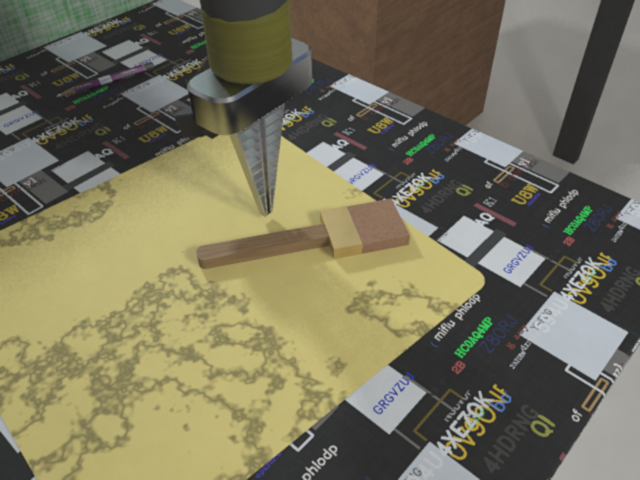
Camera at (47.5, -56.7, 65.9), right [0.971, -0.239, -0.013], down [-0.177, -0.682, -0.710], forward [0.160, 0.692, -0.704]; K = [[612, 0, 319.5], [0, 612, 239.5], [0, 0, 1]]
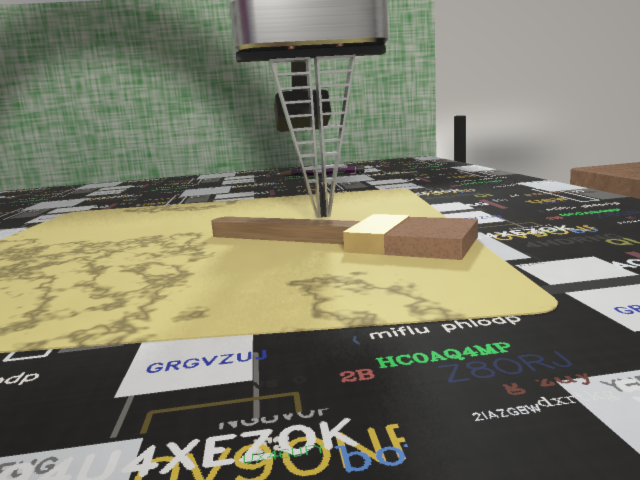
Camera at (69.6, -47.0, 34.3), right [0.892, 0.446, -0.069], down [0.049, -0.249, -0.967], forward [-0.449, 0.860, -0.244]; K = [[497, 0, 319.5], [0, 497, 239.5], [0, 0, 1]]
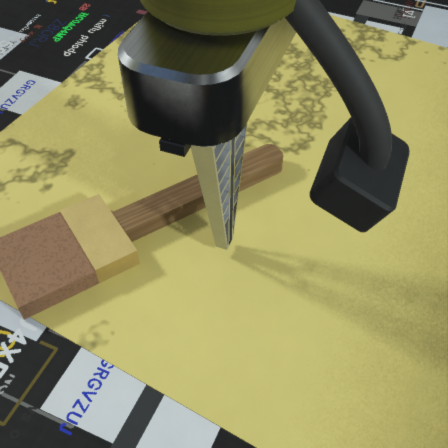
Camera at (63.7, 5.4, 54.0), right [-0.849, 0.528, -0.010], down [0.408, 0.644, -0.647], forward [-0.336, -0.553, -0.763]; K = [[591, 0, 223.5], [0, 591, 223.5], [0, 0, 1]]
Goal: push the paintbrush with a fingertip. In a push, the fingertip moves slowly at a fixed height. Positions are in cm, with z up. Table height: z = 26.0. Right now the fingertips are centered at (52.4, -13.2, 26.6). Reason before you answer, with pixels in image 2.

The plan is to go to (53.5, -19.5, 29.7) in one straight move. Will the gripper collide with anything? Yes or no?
Path of the gripper's tip: (323, 216) to (291, 191)
Height above the table: 0.6 cm to 3.7 cm
Nothing is in the way.
Answer: No
